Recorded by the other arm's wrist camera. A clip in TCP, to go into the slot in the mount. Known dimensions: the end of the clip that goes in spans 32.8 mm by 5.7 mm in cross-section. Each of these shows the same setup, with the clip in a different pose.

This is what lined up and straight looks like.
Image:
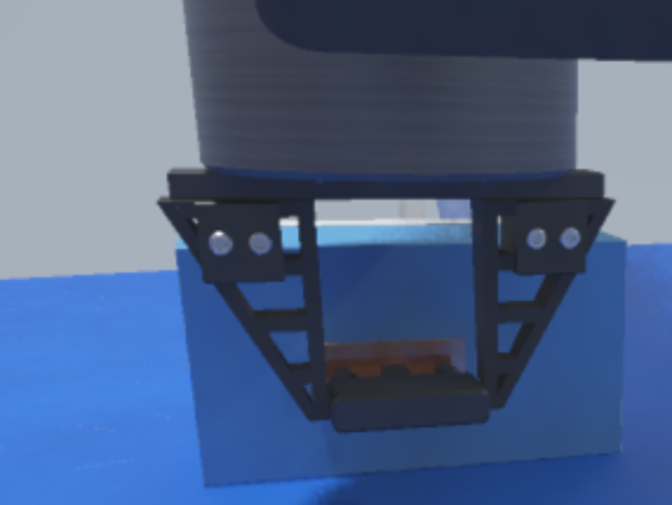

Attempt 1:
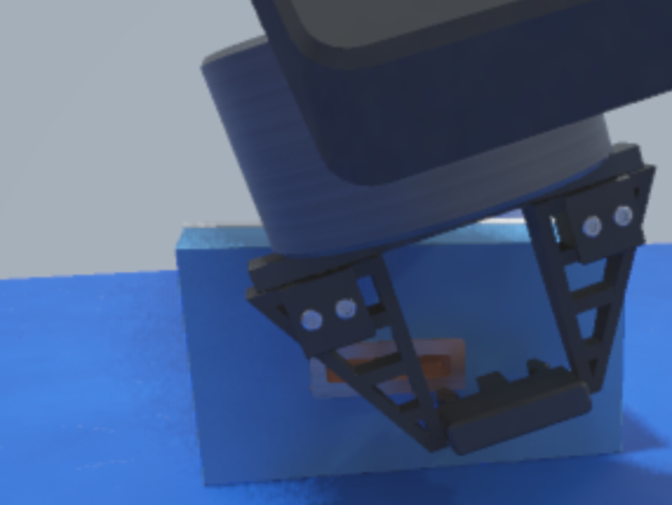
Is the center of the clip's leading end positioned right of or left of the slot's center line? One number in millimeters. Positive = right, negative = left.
26.6

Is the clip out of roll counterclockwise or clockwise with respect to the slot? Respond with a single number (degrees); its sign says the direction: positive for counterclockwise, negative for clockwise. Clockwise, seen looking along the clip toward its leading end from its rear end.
15

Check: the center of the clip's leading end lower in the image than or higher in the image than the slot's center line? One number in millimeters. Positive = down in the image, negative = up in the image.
5.5
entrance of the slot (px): (389, 368)
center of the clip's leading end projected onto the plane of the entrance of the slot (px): (487, 380)

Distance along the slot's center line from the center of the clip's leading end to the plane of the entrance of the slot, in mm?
Can't tell exactly from nearly end-on: about 0 to 7 mm. A look from the side would settle it.

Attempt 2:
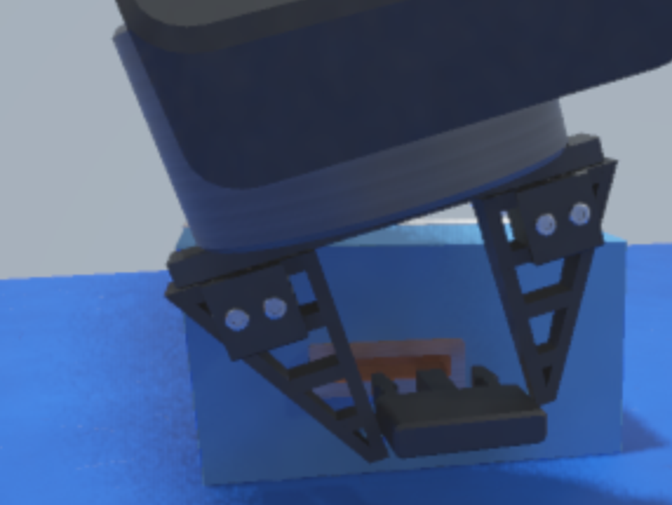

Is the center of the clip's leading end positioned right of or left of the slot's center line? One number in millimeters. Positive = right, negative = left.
7.7

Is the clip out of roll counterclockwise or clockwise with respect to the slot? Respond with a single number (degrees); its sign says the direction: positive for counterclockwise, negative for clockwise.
-1

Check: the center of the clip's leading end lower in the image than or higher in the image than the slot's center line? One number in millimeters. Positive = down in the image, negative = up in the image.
-0.7
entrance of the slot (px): (389, 368)
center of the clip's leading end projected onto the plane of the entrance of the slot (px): (418, 363)

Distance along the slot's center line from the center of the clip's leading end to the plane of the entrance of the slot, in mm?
Can't tell exactly from nearly end-on: about 0 to 22 mm. A look from the side would settle it.

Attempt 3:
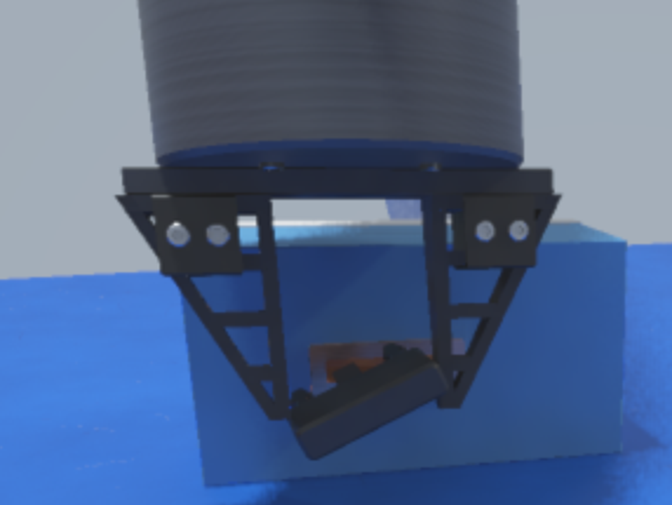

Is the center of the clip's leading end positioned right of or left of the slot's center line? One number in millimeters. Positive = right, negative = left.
-11.8

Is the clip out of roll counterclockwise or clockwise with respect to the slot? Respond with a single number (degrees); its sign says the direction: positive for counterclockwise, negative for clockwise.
23
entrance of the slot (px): (389, 368)
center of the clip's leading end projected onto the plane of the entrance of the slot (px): (345, 371)

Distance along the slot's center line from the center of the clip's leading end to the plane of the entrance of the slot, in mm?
Can't tell exactly from nearly end-on: about 0 to 11 mm. A look from the side would settle it.

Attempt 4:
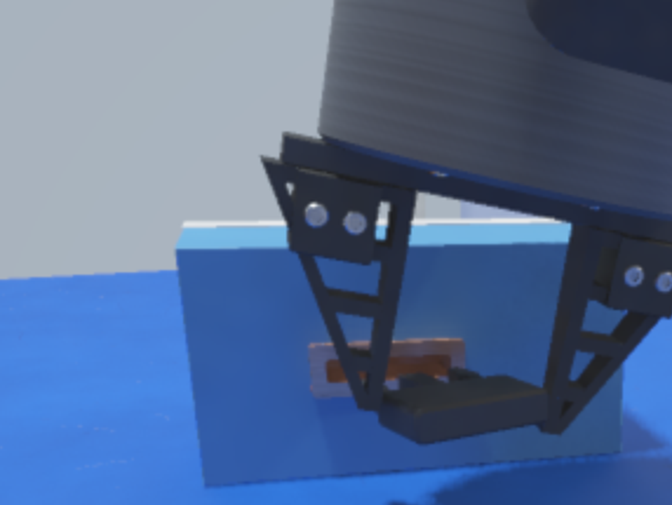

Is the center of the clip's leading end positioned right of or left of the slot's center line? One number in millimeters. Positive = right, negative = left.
2.9

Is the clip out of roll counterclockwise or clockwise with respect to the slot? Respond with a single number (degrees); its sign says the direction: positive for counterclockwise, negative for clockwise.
0

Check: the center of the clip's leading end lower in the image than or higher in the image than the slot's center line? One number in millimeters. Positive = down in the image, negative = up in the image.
0.4
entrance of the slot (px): (389, 368)
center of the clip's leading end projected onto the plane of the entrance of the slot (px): (400, 369)

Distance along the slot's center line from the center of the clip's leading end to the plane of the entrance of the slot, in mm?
Can't tell exactly from nearly end-on: about 0 to 22 mm. A look from the side would settle it.

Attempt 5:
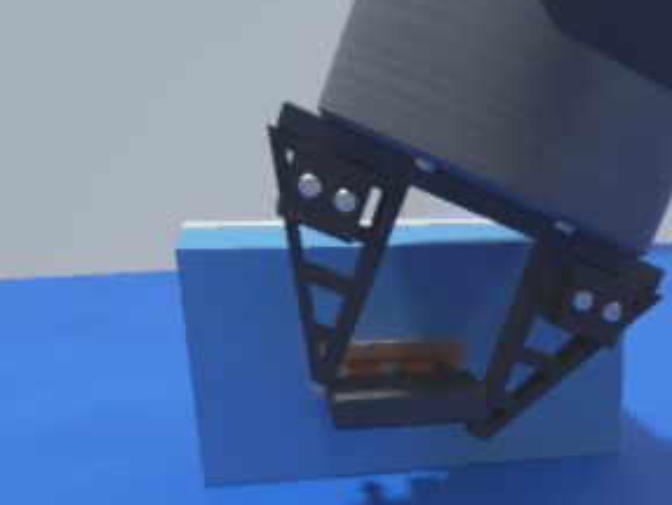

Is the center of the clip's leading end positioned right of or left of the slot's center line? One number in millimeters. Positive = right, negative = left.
-0.1

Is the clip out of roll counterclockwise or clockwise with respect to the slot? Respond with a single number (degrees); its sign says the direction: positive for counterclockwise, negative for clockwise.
0

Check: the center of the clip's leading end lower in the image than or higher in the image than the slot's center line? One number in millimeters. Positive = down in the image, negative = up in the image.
0.2
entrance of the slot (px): (389, 368)
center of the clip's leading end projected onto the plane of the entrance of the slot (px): (389, 369)

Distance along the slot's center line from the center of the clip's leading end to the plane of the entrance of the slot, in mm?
Can't tell exactly from nearly end-on: about 0 to 9 mm. A look from the side would settle it.

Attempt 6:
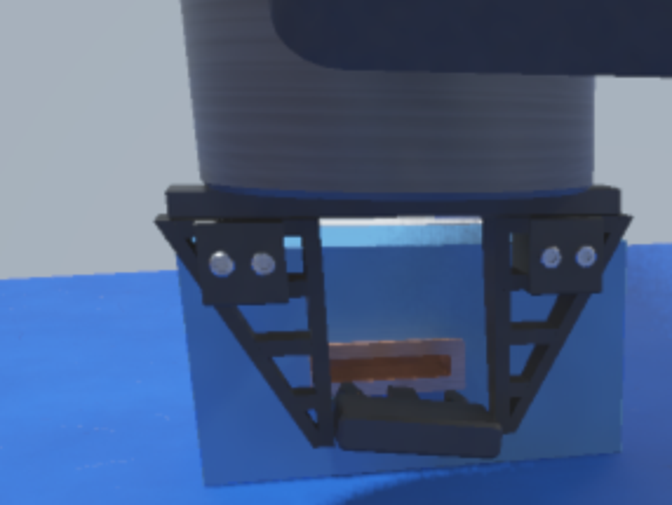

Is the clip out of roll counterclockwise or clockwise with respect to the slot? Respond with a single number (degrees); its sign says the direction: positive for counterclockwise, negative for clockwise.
-8

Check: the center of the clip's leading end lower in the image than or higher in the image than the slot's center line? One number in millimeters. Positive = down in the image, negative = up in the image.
2.8
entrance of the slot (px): (389, 368)
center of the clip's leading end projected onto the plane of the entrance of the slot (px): (389, 378)

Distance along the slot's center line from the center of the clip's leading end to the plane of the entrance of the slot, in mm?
Can't tell exactly from nearly end-on: about 0 to 24 mm. A look from the side would settle it.

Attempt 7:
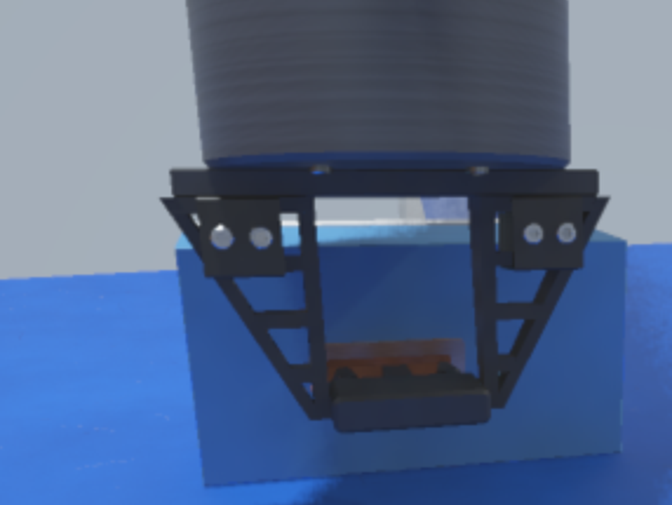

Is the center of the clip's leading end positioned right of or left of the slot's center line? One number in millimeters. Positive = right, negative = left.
0.3

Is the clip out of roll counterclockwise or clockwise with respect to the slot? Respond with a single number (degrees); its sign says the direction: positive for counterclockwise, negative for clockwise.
0

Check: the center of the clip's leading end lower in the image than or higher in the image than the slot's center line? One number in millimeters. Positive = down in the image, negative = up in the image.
0.1
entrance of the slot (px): (389, 368)
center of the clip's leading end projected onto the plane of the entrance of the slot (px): (390, 368)

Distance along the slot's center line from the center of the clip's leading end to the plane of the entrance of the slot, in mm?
Can't tell exactly from nearly end-on: about 0 to 12 mm. A look from the side would settle it.
